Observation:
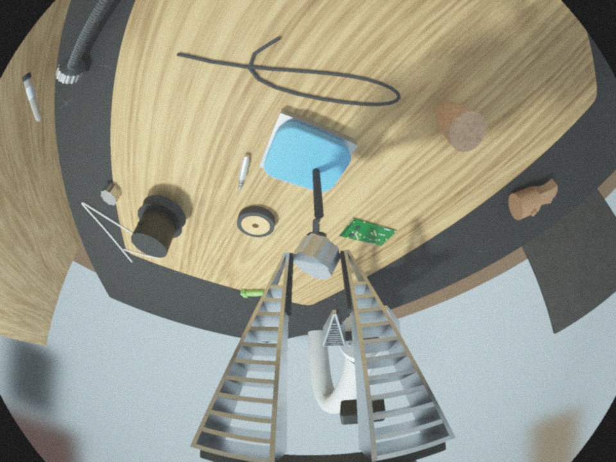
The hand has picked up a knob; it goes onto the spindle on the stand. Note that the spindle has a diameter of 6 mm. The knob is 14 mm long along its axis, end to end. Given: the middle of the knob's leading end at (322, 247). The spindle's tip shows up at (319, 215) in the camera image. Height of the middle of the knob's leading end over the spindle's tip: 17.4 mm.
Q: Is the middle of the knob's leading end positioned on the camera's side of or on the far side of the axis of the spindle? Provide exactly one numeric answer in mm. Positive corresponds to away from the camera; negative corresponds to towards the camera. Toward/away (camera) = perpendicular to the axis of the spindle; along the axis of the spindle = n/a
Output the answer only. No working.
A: 9.4
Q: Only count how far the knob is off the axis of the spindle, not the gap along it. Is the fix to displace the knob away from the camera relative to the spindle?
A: No
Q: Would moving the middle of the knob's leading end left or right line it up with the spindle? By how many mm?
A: Left, 0.6 mm
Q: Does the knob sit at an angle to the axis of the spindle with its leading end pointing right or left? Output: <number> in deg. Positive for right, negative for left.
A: 29
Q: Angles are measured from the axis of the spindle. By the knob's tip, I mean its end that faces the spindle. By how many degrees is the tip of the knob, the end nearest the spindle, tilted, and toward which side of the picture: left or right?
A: 29° to the right
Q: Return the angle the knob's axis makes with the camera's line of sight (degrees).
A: 61°
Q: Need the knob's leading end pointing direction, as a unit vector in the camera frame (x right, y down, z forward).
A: [0.47, -0.73, 0.50]
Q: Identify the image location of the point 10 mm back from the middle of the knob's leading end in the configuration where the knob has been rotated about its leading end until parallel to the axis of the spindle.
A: (322, 262)
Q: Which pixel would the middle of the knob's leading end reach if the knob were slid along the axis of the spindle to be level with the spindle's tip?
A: (320, 225)
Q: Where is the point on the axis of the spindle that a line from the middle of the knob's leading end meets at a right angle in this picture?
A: (320, 238)
